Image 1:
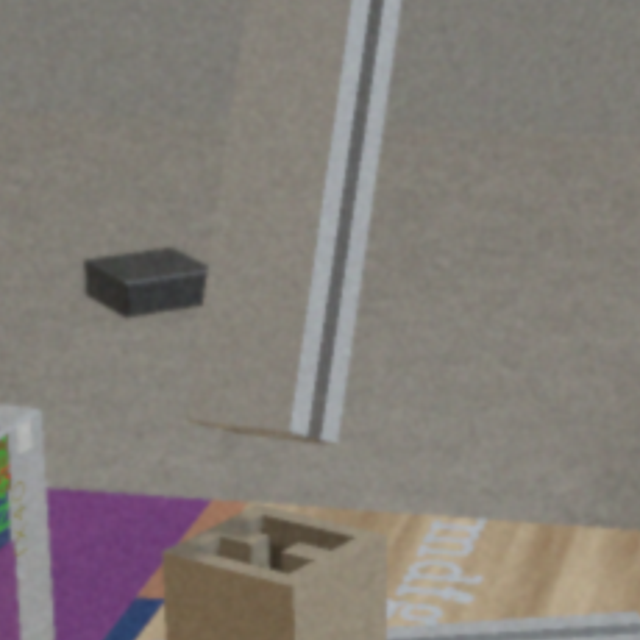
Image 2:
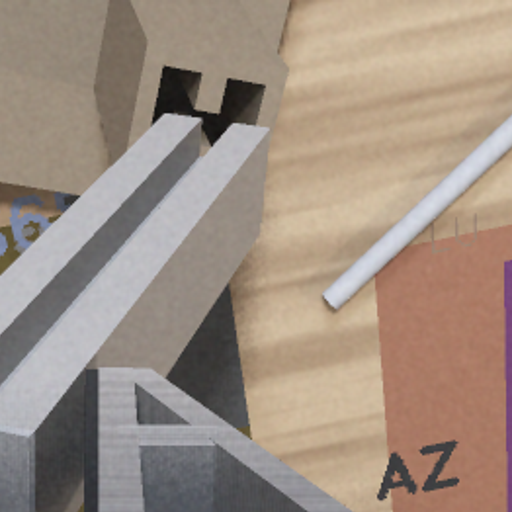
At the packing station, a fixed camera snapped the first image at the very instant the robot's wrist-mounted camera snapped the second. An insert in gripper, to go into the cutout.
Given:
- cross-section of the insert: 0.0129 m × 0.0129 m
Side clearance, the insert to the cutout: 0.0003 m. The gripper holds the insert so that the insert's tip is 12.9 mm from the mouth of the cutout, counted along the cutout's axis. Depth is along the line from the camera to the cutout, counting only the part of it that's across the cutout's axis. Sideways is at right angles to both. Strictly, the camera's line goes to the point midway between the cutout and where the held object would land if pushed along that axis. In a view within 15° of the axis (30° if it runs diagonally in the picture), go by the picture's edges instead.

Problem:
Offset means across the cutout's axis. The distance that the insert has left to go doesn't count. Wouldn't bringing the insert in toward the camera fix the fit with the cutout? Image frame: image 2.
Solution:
Yes
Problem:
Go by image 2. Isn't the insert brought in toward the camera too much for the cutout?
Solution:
No
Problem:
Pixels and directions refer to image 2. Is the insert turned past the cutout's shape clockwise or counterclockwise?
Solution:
counterclockwise
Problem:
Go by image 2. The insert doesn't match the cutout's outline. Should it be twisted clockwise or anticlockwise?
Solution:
clockwise
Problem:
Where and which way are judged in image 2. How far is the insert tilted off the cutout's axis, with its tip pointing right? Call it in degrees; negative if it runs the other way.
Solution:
21
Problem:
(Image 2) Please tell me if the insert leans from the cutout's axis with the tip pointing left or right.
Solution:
Right
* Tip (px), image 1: (262, 434)
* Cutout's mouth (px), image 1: (275, 543)
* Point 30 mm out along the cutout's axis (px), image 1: (270, 289)
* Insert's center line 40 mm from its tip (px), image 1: (312, 84)
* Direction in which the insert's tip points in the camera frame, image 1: [-0.14, 0.99, -0.02]
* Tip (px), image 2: (214, 173)
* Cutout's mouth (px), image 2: (203, 128)
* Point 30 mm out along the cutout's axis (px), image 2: (241, 210)
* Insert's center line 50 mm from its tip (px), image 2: (73, 346)
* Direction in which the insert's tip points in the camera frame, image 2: [0.29, -0.56, 0.78]
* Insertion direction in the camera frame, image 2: [-0.11, -0.58, 0.81]
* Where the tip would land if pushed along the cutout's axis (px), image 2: (199, 140)
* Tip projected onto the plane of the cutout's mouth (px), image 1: (264, 540)
